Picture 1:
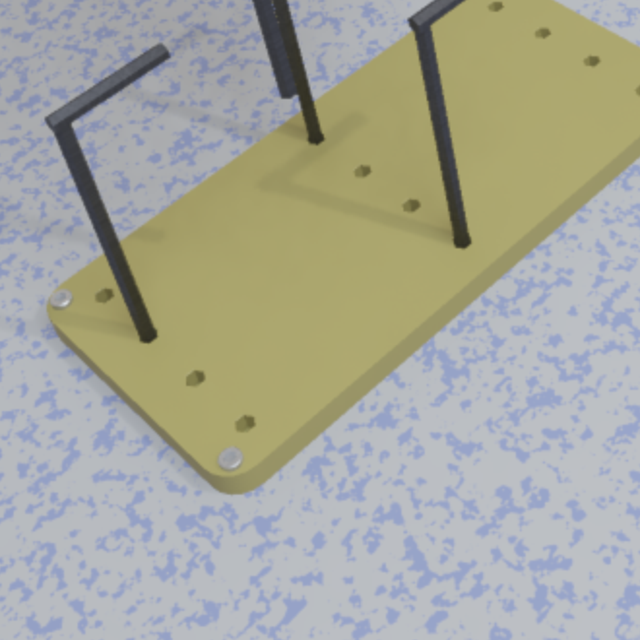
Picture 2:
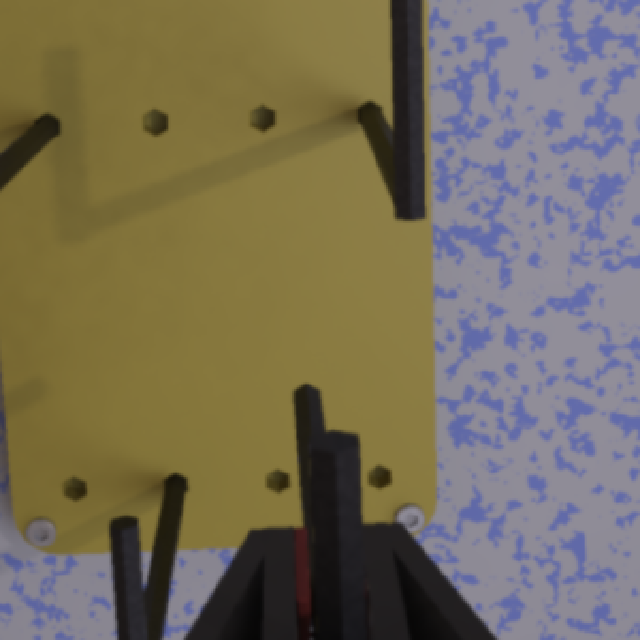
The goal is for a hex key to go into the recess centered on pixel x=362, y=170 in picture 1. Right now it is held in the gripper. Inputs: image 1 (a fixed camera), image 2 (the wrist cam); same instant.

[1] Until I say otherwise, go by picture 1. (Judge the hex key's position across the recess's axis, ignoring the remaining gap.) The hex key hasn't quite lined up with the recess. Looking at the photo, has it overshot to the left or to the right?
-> It has overshot to the left.
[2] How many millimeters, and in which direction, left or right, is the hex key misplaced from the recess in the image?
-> 13 mm, left
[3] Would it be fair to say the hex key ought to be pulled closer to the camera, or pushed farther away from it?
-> pushed
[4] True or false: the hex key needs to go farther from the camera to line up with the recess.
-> True
